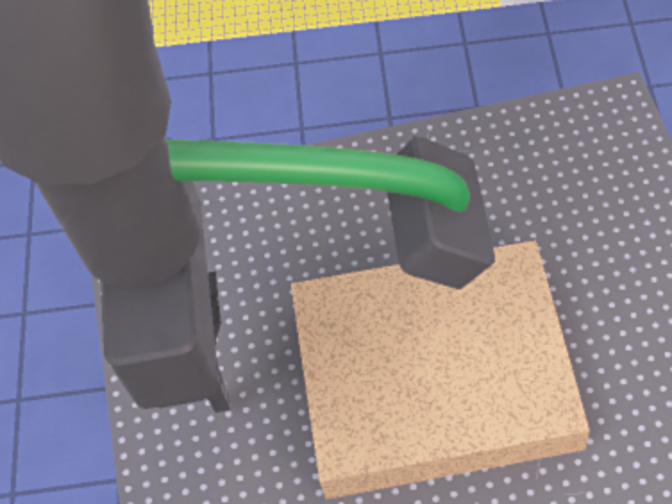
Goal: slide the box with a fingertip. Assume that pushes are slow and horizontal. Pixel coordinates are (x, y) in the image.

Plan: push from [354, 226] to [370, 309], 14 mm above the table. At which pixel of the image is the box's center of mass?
[435, 364]

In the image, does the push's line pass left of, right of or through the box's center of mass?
Left of it

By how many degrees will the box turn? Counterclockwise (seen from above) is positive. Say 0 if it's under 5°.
7
